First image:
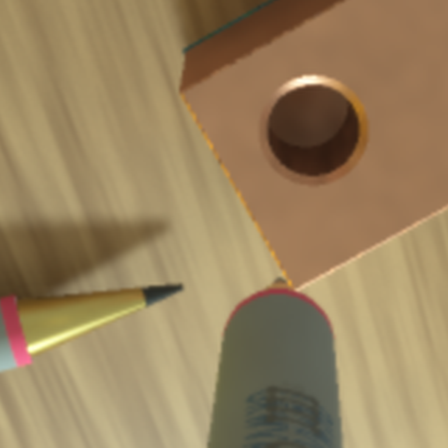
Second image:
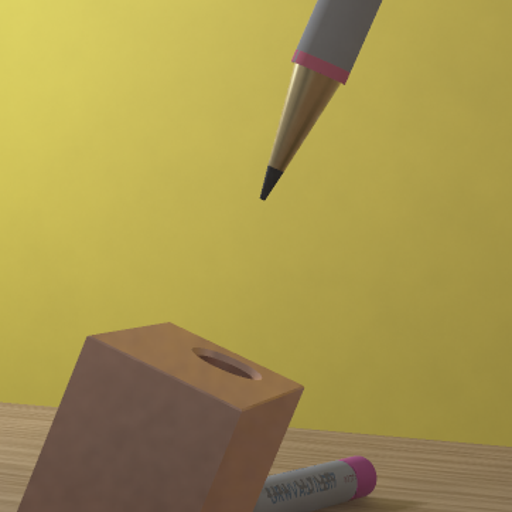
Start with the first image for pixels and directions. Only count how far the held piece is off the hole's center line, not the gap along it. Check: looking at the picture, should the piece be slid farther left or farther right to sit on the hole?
Farther right
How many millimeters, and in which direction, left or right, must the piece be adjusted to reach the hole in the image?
6.4 mm, right
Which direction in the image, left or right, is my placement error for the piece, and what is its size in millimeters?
Left, 6.4 mm
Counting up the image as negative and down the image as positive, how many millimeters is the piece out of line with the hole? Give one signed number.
+15.7 mm
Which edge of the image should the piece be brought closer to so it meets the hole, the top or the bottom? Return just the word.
top
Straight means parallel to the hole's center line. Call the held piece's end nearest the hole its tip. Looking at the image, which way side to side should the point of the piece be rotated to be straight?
Left
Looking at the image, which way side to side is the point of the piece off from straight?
Right
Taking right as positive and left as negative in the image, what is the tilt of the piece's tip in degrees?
2°
